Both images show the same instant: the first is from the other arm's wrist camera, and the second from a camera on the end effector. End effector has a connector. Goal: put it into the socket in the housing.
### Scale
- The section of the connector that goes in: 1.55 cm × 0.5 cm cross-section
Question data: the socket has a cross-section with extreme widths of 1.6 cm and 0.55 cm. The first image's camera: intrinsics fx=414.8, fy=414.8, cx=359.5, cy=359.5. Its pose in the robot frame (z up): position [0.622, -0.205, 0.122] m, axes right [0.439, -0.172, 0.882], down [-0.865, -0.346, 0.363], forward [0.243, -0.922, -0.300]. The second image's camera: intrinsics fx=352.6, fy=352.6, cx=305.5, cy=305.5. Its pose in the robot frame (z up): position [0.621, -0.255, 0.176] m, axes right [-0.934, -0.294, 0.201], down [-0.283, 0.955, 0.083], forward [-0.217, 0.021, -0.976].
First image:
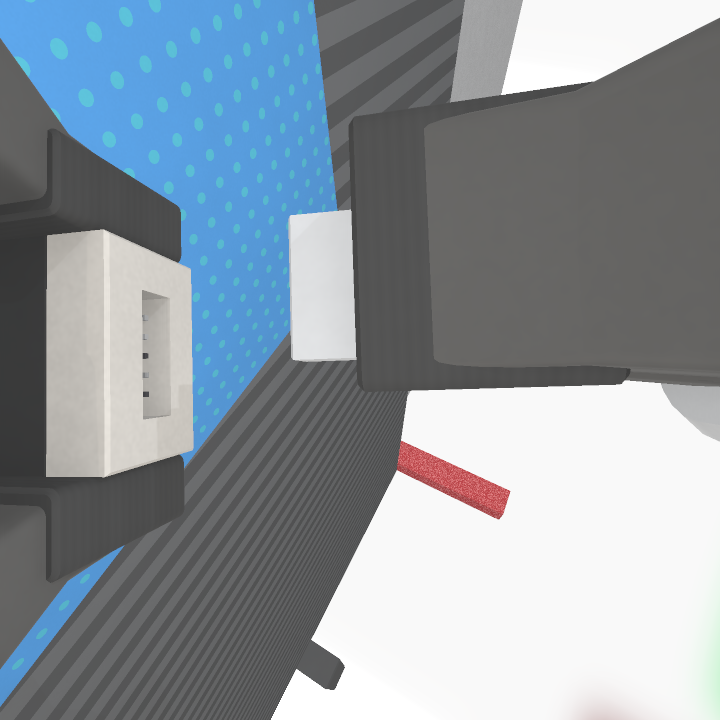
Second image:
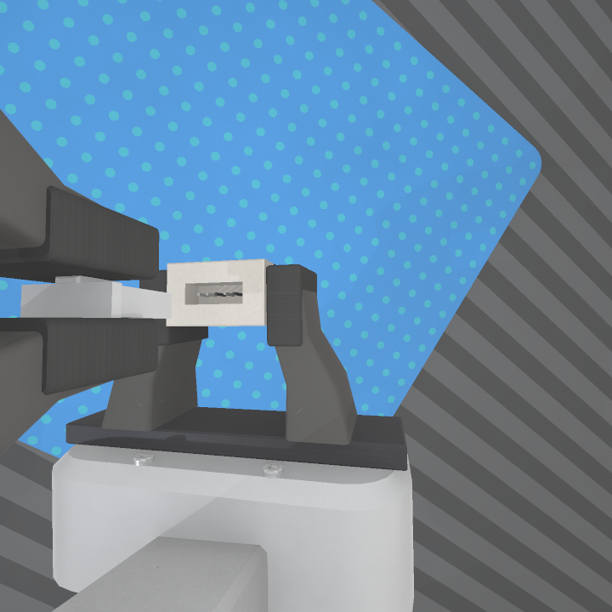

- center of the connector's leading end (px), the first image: (296, 292)
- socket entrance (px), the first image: (157, 355)
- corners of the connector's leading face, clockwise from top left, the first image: (287, 215), (301, 231), (304, 361), (290, 360)
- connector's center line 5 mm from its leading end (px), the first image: (339, 289)
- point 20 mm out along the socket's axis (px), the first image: (305, 348)
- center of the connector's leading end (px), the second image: (138, 306)
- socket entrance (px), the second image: (213, 293)
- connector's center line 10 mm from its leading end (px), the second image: (99, 303)
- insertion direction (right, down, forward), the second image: [0.22, 0.05, 0.98]
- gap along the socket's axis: 20.4 mm
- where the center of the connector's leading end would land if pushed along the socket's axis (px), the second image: (191, 310)
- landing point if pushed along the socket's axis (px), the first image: (133, 303)
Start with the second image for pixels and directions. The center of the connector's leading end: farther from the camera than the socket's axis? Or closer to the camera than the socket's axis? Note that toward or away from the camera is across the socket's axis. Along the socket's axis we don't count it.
farther
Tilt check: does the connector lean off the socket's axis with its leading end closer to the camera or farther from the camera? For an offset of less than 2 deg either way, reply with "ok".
ok
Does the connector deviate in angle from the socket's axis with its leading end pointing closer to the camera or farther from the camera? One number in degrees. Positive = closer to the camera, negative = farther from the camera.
0
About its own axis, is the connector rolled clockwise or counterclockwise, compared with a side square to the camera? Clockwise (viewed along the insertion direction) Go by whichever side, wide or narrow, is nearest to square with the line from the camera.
counterclockwise
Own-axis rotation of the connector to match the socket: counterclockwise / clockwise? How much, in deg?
0 deg
